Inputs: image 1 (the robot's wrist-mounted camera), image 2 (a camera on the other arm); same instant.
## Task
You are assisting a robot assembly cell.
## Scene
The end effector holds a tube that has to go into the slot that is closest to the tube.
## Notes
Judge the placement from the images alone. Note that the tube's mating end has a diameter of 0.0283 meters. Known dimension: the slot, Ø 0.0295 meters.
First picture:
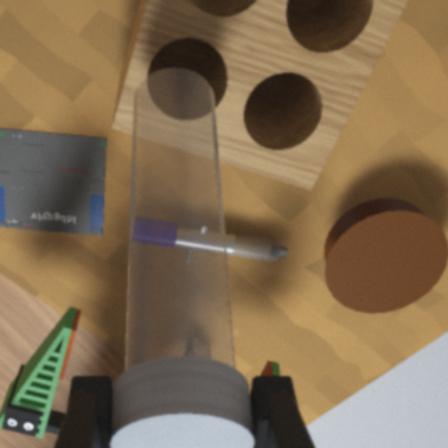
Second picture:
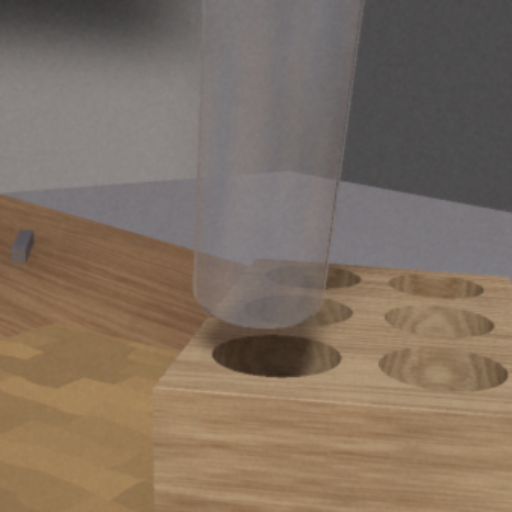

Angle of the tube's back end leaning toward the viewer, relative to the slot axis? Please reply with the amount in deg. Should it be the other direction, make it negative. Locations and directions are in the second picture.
17.0
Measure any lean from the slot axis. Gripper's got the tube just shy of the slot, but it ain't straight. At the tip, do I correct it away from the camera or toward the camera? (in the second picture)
Toward
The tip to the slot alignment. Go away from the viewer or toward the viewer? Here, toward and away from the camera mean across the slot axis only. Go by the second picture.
away
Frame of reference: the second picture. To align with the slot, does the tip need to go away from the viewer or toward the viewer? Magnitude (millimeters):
away, 3.5 mm
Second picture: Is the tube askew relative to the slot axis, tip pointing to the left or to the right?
left
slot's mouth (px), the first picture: [187, 80]
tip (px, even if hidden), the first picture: [174, 102]
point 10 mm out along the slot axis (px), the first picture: [188, 90]
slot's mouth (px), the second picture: [277, 354]
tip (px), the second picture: [258, 295]
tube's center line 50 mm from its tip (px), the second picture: [278, 67]
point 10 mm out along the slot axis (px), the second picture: [278, 312]
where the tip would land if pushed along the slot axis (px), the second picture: [257, 359]
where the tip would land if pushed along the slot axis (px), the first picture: [173, 88]
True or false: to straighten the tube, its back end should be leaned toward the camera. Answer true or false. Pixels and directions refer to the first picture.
true
